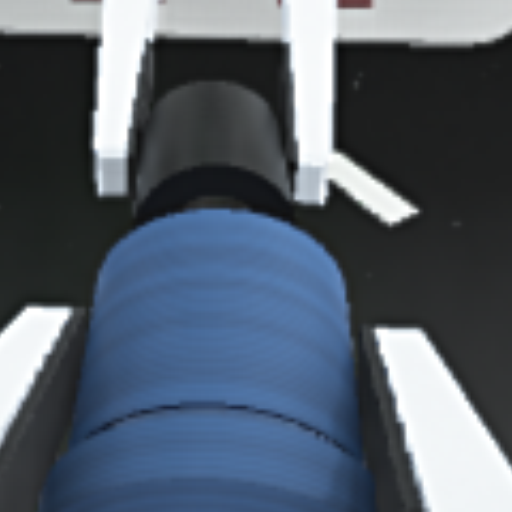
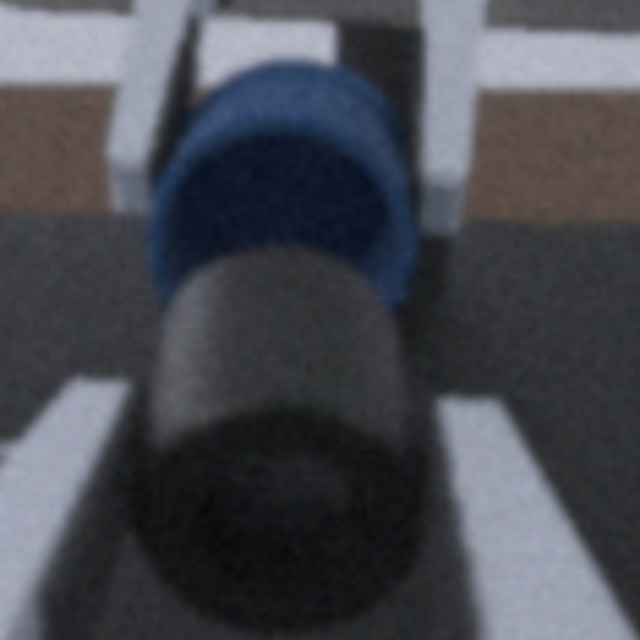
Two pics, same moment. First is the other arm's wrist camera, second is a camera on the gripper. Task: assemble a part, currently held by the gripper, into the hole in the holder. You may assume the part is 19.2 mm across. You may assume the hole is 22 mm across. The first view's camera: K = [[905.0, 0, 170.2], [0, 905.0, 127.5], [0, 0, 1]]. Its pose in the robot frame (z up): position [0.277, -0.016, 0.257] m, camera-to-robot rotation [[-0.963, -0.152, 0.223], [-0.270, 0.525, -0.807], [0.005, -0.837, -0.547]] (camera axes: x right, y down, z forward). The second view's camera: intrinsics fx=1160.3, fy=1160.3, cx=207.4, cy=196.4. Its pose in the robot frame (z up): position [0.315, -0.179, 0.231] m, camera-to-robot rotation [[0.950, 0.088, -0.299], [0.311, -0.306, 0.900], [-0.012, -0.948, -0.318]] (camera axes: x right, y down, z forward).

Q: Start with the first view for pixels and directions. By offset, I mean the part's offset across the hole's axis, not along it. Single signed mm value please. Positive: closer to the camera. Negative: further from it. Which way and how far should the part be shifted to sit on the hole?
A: 4.9

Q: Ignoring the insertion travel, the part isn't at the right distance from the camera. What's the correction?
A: Bring it closer to the camera.

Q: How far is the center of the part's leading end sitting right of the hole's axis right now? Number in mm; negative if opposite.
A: -0.8

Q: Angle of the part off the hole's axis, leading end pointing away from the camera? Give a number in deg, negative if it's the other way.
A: -9

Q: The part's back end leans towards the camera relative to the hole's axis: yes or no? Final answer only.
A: no

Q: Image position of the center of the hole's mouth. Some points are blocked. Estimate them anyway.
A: x=220, y=297

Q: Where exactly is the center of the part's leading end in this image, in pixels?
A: x=214, y=234

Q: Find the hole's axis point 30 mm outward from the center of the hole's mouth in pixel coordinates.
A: x=225, y=119

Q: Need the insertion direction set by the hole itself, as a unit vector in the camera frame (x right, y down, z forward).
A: [-0.07, 0.61, -0.79]

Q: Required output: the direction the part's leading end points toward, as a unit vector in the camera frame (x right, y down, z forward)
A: [-0.02, 0.49, -0.87]

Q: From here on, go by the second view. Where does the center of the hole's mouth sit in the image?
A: x=278, y=246

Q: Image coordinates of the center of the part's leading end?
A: x=278, y=353

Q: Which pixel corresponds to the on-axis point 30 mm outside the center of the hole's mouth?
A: x=255, y=371

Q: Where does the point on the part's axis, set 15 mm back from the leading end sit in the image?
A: x=278, y=462

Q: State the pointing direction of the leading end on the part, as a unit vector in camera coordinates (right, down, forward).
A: [0.06, -0.38, 0.92]

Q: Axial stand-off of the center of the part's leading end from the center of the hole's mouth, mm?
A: 14.1 mm

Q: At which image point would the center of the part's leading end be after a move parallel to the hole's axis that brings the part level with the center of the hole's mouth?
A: x=286, y=297

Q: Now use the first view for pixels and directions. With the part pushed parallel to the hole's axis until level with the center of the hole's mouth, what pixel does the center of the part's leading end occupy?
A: x=211, y=329

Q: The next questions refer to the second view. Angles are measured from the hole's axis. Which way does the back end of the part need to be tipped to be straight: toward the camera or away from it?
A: The back end needs to be tipped toward the camera.

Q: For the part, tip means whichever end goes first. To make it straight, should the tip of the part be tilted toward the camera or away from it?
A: The tip should be tilted 8° away from the camera.

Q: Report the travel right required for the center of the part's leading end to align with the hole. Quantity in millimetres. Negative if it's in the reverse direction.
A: -1.4

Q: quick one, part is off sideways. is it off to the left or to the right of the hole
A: to the right

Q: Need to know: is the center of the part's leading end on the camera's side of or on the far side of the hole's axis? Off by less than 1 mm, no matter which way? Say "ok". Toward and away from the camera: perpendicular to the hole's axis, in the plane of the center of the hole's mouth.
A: far side

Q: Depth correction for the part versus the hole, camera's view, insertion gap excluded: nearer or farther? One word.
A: nearer
